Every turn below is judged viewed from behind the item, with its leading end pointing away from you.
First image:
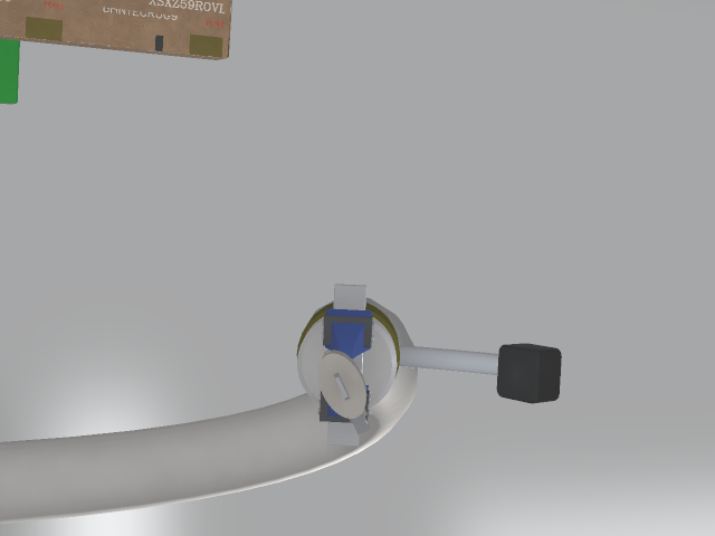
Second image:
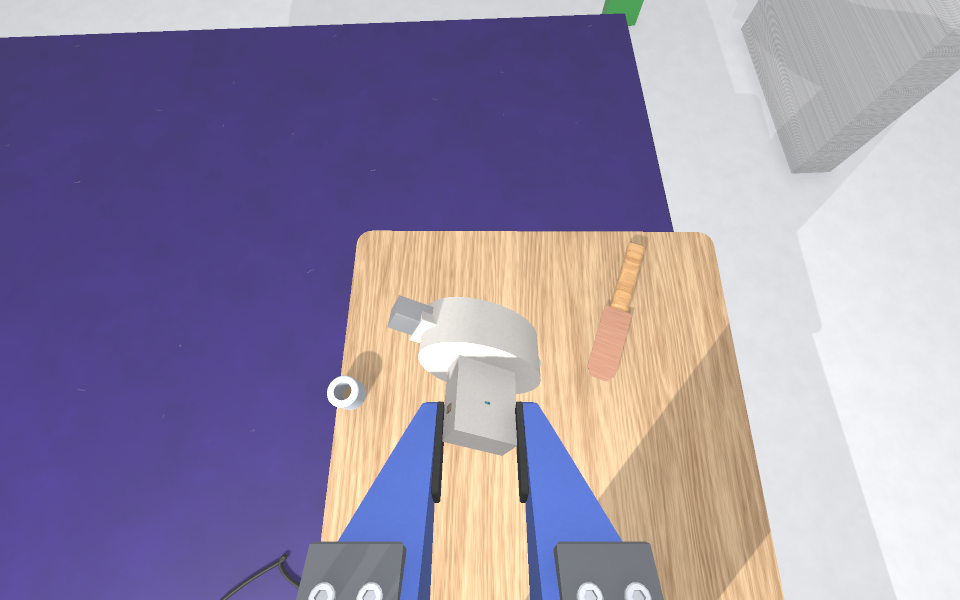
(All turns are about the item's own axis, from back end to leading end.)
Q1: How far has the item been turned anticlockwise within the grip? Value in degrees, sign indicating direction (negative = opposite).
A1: -28

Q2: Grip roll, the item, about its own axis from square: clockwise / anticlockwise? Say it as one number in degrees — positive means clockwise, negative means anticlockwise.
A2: +28

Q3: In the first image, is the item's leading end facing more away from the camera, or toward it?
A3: Toward
